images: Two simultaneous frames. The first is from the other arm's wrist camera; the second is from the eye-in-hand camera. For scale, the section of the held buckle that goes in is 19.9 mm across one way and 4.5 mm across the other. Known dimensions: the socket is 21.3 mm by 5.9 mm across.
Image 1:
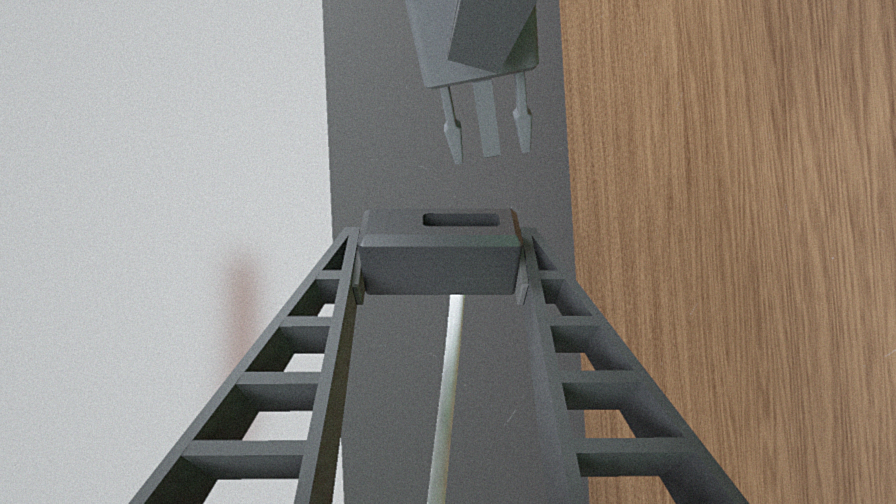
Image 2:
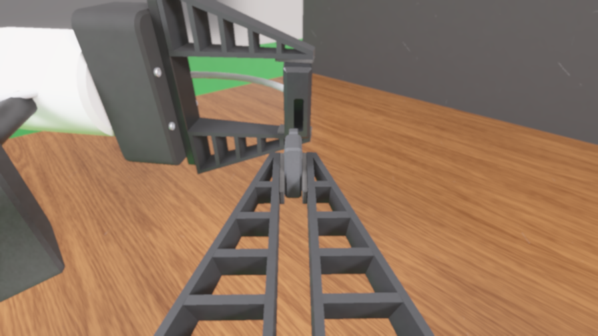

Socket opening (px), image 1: [461, 219]
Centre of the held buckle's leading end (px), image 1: [491, 153]
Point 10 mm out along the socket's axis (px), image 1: [462, 189]
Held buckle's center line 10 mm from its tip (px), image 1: [486, 114]
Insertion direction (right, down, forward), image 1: [-0.01, 0.75, 0.66]
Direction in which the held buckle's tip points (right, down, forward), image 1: [0.19, 0.73, 0.66]
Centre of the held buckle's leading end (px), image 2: [293, 144]
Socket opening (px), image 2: [298, 115]
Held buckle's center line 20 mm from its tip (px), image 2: [293, 158]
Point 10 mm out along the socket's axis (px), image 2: [298, 123]
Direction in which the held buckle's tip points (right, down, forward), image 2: [-0.01, -0.41, 0.91]
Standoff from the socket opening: 22.2 mm
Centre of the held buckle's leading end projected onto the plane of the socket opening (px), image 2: [293, 125]
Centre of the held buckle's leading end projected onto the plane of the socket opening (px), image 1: [485, 226]

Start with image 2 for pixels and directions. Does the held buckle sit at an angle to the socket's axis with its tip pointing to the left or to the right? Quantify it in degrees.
0°

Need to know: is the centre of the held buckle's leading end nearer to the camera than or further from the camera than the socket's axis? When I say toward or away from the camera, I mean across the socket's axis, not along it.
Further

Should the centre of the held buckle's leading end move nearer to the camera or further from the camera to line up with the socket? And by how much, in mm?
Nearer, 6.5 mm

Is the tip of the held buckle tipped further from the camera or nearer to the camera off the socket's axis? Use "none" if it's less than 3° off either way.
Further

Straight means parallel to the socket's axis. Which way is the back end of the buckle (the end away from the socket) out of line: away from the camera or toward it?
Toward it
